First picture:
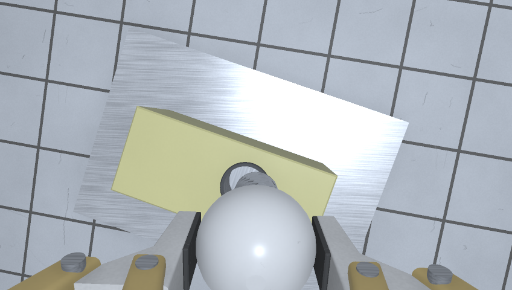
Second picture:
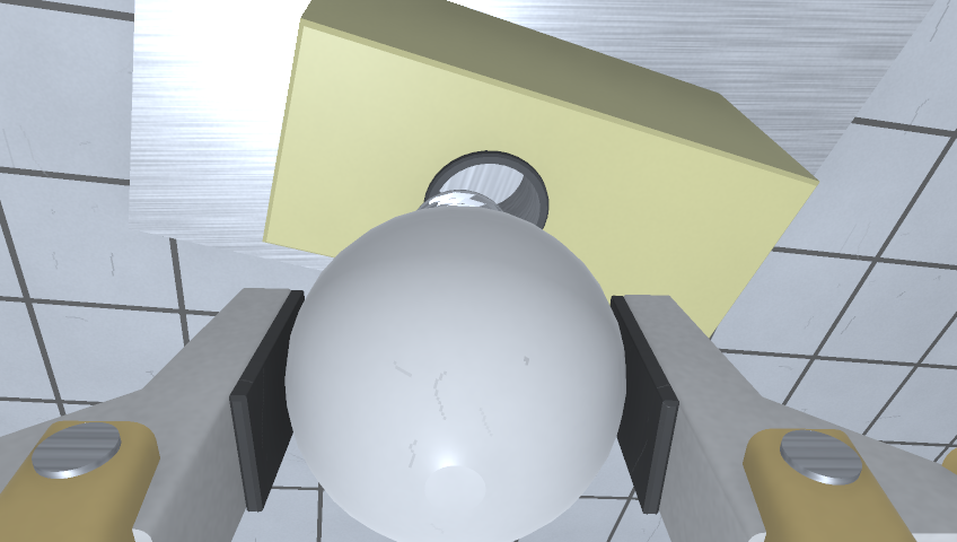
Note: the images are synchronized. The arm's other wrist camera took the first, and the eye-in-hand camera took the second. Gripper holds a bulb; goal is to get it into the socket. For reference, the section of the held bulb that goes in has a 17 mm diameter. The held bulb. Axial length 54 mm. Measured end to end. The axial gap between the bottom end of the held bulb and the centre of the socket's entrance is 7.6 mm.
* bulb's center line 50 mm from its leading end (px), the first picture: (255, 274)
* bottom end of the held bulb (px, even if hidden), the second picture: (459, 239)
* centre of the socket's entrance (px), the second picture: (486, 212)
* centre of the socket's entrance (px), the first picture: (245, 187)
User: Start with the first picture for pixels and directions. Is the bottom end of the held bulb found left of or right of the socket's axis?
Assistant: right
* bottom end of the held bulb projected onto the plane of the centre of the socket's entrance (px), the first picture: (257, 187)
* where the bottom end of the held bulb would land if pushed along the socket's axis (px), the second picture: (457, 214)
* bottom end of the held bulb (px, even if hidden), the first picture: (255, 191)
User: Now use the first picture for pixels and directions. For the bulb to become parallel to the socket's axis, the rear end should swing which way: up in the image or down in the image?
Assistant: up
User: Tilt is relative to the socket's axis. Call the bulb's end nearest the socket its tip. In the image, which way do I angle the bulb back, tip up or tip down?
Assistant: Tip down
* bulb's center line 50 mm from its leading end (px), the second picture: (455, 458)
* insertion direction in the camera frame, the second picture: [-0.08, -0.58, 0.81]
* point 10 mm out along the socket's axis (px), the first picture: (242, 192)
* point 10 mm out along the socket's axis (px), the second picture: (493, 245)
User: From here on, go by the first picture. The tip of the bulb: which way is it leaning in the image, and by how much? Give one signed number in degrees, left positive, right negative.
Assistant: 3°
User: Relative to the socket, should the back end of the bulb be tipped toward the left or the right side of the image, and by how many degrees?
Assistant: Toward the left side, 3 degrees
